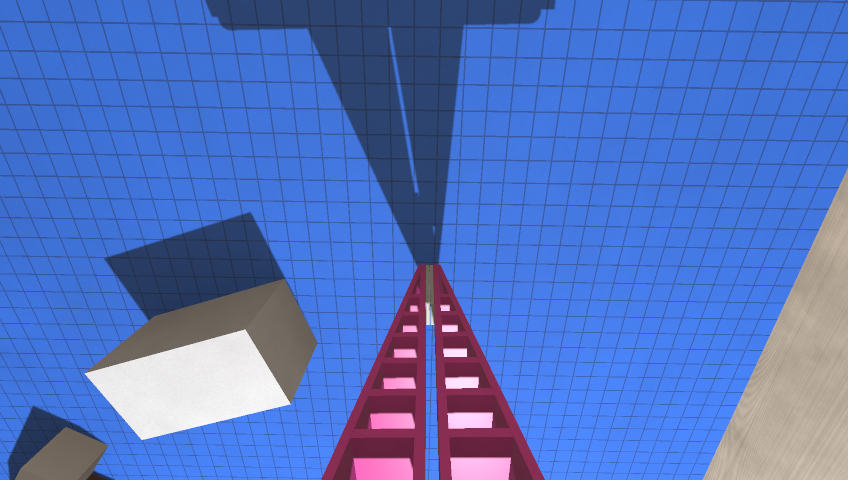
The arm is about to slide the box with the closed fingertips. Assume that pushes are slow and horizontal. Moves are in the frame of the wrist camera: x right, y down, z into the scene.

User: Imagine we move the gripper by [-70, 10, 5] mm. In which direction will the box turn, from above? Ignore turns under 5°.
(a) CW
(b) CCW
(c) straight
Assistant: b
